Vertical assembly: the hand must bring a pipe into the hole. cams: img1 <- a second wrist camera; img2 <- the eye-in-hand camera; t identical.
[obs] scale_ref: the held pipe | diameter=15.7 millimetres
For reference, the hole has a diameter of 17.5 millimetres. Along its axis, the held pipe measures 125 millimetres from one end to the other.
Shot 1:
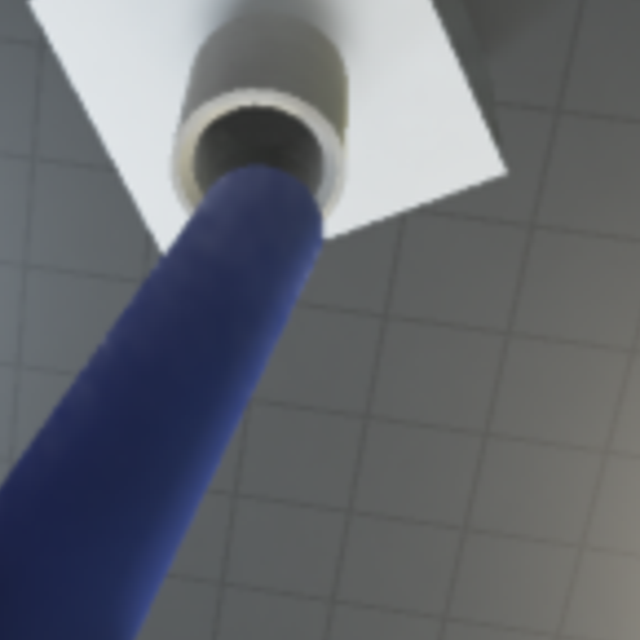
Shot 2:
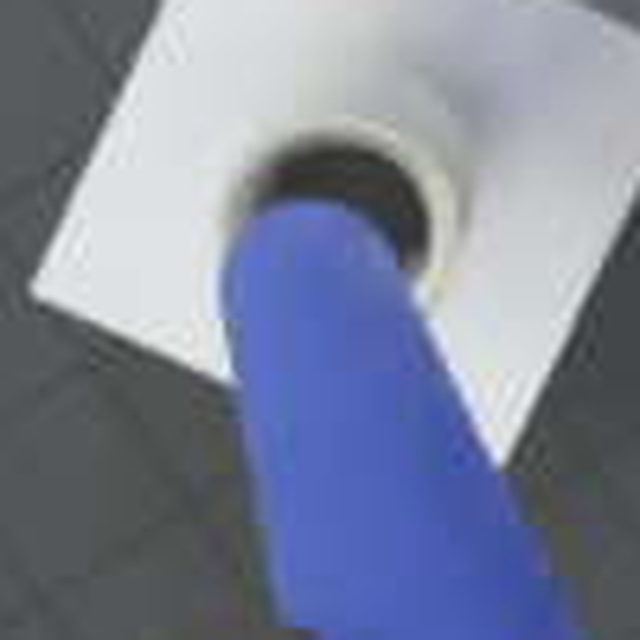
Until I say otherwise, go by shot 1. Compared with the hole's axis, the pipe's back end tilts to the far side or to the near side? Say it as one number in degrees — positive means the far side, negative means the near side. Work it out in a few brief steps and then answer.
Tip at (261, 226)
50 mm back along its center line: (159, 399)
If it were straight, that would be at (234, 462)
The difference has a component of 48.0 px to the near side
At about 8.5 px/mm, that's 48.0 / 8.5 = 5.6 mm
Its back end leans asin(5.6 / 50) = 6° that way, so its tip points to the far side
Answer: -6
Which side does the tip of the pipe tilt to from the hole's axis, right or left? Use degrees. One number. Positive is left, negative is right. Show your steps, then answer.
Tip at (261, 226)
50 mm back along its center line: (159, 399)
If it were straight, that would be at (234, 462)
The difference has a component of 80.9 px left
At about 10.27 px/mm, that's 80.9 / 10.27 = 7.9 mm
Its back end leans asin(7.9 / 50) = 9° that way, so its tip points right
Answer: -9
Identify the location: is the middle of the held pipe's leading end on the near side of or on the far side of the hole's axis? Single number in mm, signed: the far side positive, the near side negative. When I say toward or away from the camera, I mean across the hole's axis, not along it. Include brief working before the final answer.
Shot 1: tip at (261, 226), hole at (257, 170)
Shot 2: tip at (308, 288), hole at (337, 238)
Let g be the gap along the axis, d the offset away from shot 1's camera, and s the offset to the right in shot 1
s ≈ 1.3 mm
In shot 1 it looks 6.8 mm out along the axis: 0.44 g + 0.9 d - 0.01 s = 6.8
In shot 2 it looks 5.0 mm out along the axis: 0.25 g - 0.51 d + 0.82 s = 5.0
Solving: g = 15.6 mm, d = -0.1 mm
Answer: -0.1
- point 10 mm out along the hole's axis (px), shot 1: (253, 205)
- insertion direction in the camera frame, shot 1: [0.14, -0.44, 0.88]
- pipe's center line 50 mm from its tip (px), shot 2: (369, 469)
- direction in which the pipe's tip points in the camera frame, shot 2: [-0.23, -0.16, 0.96]
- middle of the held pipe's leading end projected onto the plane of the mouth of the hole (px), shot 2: (327, 247)
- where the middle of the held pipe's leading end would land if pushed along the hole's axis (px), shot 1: (267, 170)
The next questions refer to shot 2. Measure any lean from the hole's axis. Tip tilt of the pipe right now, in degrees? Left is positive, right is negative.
+11°
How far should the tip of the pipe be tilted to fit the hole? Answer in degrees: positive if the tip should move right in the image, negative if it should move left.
+11°
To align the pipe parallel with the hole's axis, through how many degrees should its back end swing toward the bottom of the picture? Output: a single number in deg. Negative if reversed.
0
